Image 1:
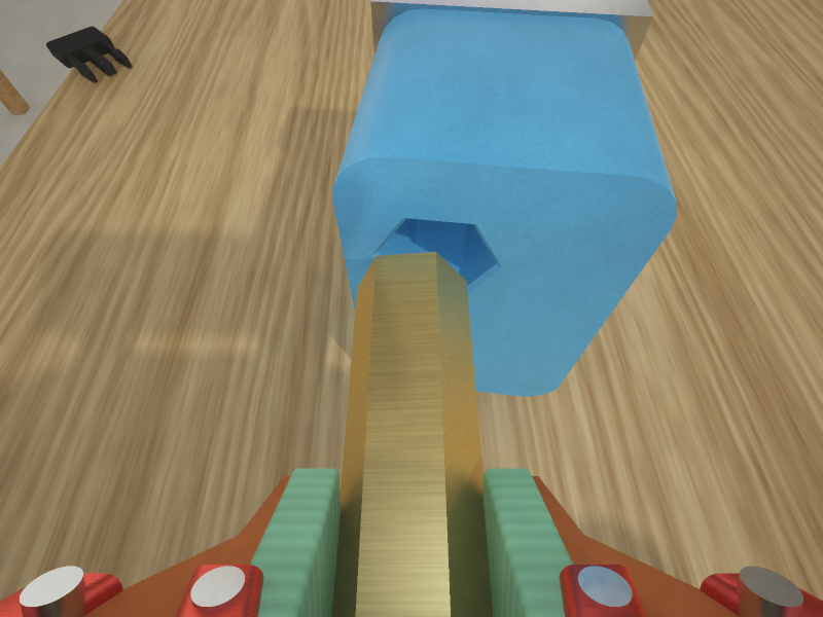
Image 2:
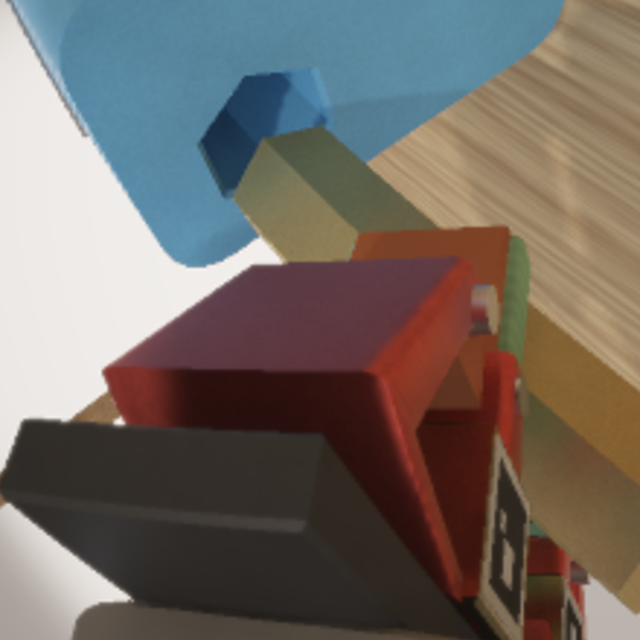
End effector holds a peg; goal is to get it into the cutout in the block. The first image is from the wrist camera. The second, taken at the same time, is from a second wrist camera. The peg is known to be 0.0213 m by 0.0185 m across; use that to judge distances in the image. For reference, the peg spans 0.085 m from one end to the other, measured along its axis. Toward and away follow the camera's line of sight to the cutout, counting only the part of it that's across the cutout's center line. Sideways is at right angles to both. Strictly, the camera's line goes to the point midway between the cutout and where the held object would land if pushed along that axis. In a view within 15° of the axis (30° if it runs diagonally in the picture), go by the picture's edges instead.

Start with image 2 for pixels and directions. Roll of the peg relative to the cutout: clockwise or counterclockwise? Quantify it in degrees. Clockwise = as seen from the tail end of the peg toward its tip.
Counterclockwise, 6.0 degrees

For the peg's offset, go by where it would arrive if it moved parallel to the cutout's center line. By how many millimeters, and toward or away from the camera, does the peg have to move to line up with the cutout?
4 mm toward the camera.

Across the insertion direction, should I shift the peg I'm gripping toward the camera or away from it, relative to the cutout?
I should shift it toward the camera.

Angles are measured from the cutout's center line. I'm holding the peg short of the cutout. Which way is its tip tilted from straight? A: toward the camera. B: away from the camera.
B

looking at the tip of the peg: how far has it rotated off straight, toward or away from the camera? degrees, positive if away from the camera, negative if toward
+6.6°

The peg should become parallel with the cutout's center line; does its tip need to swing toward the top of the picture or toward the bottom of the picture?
Up

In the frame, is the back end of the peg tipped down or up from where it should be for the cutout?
up

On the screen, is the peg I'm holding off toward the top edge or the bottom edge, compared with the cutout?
bottom

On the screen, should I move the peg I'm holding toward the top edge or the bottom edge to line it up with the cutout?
top
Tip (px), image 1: (411, 284)
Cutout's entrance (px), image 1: (436, 261)
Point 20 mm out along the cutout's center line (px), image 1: (426, 346)
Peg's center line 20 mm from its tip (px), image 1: (411, 380)
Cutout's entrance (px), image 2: (269, 133)
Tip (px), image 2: (291, 182)
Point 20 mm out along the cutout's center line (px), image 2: (334, 202)
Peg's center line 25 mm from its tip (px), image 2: (373, 264)
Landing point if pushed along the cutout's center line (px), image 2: (267, 157)
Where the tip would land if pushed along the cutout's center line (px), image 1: (415, 253)

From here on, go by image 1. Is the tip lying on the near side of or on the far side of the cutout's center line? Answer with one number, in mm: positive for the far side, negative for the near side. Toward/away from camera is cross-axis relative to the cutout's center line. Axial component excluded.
-2

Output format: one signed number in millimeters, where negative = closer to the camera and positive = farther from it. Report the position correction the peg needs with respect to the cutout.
2
